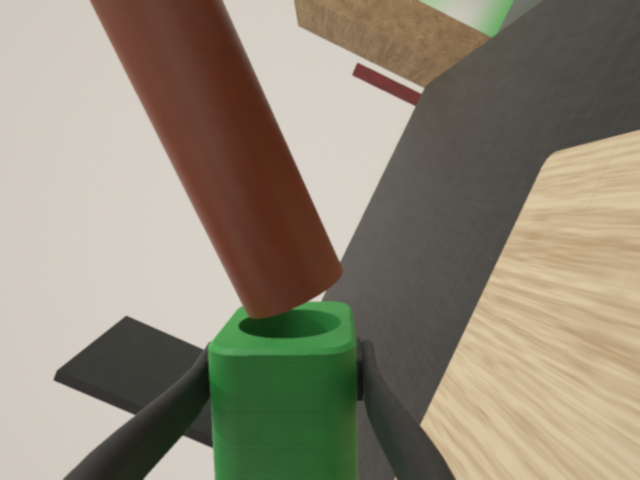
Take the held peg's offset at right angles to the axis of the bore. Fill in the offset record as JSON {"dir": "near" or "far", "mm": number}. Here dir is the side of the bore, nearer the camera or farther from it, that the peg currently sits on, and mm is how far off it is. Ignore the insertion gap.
{"dir": "near", "mm": 4.3}
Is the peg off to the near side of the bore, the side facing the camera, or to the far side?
near
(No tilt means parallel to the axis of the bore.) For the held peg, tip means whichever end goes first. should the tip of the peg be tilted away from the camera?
no
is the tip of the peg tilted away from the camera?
yes
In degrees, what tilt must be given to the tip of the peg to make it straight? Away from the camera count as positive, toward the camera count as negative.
-4°
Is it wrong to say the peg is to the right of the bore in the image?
No
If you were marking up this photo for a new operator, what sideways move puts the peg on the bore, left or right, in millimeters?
Left, 1.7 mm
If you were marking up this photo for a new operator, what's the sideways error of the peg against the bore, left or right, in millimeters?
Right, 1.7 mm
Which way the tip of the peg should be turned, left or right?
It should be turned to the left.
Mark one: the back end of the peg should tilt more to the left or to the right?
right
